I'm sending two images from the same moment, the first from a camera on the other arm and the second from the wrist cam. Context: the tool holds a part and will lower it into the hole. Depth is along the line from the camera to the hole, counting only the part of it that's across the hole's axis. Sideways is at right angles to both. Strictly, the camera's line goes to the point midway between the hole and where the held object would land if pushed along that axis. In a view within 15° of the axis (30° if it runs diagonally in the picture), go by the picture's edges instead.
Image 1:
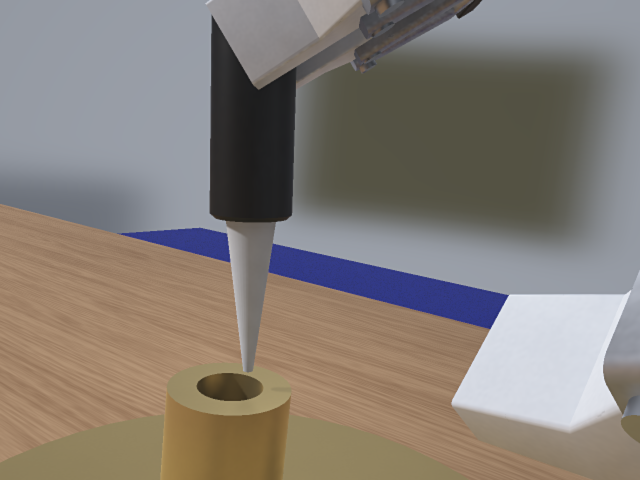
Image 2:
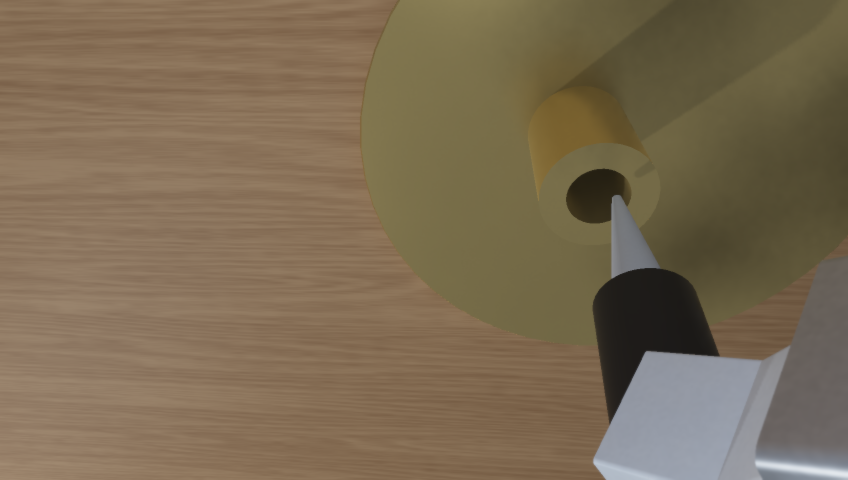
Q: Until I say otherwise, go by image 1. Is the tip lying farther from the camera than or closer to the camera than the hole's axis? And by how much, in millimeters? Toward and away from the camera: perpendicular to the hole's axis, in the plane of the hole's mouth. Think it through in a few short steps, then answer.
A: Image 1: tip at (248, 370), hole at (230, 386)
Image 2: tip at (616, 198), hole at (598, 197)
Let g be the gap along the axis, d the offset away from image 1's camera, and s the offset to the right in image 1
s ≈ 3.6 mm
In image 1 it looks 3.6 mm out along the axis: 0.91 g + 0.41 d - 0.01 s = 3.6
In image 2 it looks 1.7 mm out along the axis: 0.53 g - 0.81 d - 0.24 s = 1.7
Solving: g = 4.2 mm, d = -0.4 mm
Answer: 0.4 mm closer
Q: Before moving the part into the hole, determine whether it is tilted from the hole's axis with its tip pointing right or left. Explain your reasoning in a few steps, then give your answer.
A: Tip at (248, 370)
50 mm back along its center line: (252, 145)
If it were straight, that would be at (268, 146)
The difference has a component of 15.6 px left
At about 4.75 px/mm, that's 15.6 / 4.75 = 3.3 mm
Its back end leans asin(3.3 / 50) = 4° that way, so its tip points right
Answer: Right
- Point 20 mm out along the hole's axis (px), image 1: (237, 300)
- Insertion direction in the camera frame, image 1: [-0.10, 0.99, 0.14]
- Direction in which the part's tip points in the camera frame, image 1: [-0.04, 0.99, 0.14]
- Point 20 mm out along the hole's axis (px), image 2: (615, 245)
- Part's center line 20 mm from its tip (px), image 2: (630, 253)
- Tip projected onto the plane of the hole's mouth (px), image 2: (613, 189)
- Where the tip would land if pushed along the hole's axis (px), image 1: (246, 387)
